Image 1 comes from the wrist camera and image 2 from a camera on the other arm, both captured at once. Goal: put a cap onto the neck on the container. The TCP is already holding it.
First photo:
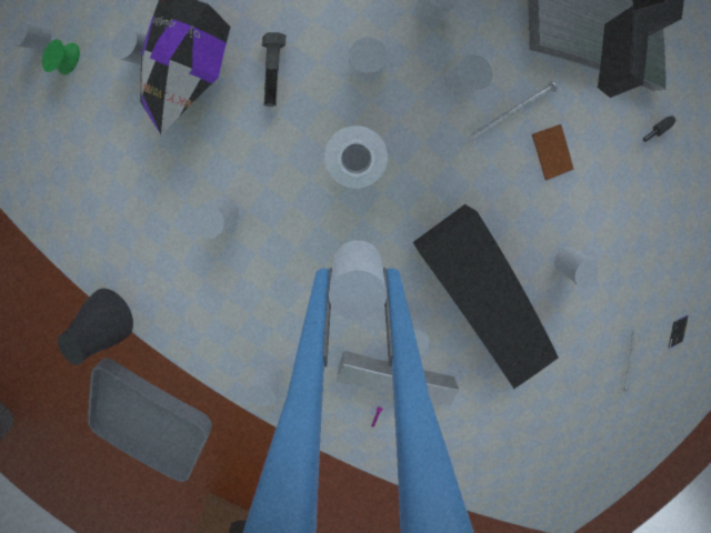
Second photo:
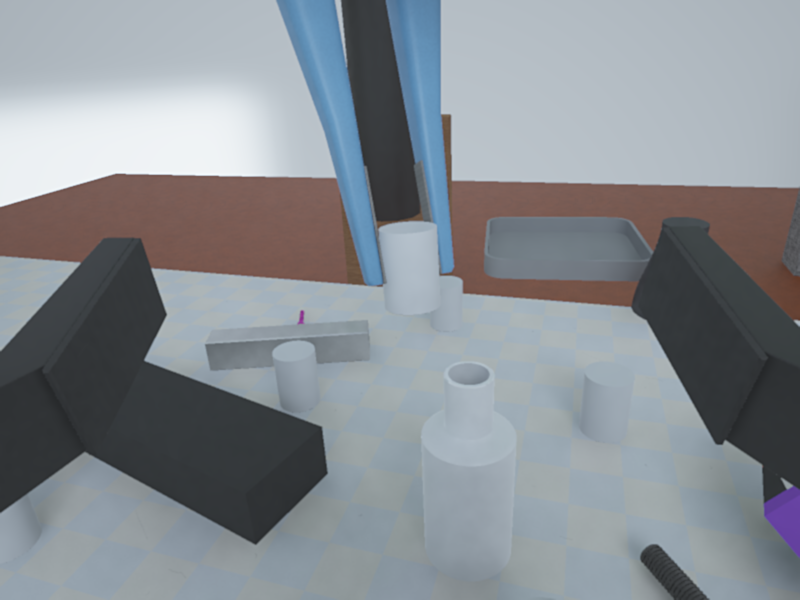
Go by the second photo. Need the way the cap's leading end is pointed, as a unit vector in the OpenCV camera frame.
[0.07, 0.95, 0.32]

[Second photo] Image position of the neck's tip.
(468, 373)

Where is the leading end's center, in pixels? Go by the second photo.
(412, 305)

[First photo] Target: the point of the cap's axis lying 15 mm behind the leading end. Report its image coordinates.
(357, 278)

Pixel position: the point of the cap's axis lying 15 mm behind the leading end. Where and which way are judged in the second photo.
(410, 265)

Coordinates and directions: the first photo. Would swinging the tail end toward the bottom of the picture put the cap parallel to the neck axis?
no

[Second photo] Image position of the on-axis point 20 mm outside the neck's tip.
(469, 312)

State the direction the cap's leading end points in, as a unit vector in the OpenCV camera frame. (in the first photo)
[0.00, -0.42, 0.91]

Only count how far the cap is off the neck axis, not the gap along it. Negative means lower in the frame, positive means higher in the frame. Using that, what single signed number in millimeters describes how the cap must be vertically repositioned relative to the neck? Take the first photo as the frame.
+42.4 mm

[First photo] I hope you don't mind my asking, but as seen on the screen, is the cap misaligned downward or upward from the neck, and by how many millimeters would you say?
Downward, 42.4 mm

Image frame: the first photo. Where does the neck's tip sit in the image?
(356, 158)

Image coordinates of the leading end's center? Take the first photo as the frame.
(357, 262)

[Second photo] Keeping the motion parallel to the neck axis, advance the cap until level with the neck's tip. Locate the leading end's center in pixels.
(413, 316)

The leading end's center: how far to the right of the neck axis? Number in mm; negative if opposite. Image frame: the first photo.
0.5

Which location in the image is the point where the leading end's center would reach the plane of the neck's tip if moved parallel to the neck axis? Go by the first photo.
(357, 259)

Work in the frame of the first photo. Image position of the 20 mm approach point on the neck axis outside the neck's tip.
(356, 160)
